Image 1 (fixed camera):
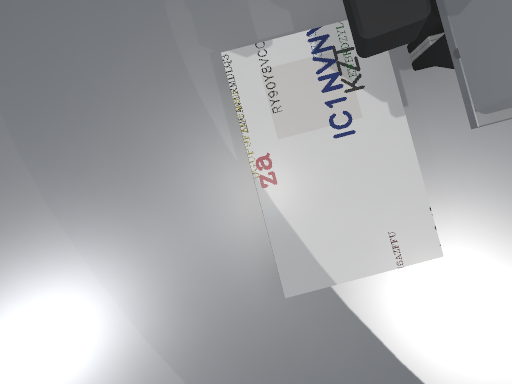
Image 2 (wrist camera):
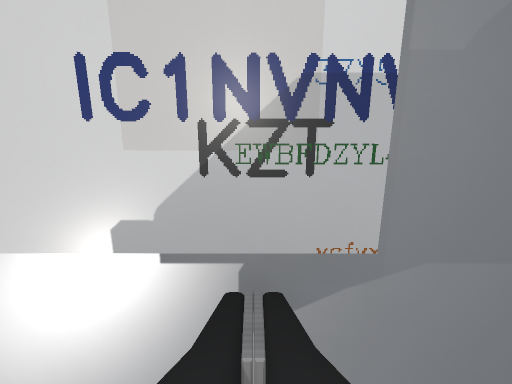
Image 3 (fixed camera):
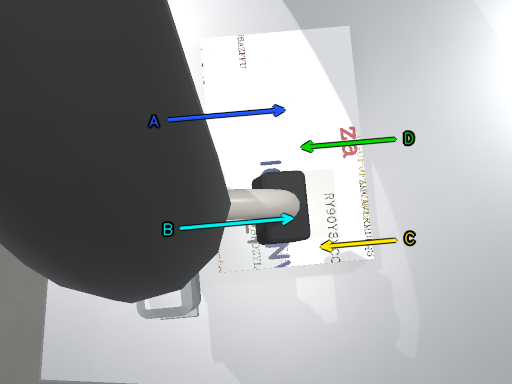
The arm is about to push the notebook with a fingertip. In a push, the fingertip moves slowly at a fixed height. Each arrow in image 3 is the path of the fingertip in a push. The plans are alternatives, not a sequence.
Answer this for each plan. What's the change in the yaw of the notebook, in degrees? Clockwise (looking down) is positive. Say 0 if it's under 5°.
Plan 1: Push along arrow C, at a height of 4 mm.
18
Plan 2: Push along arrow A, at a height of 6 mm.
22
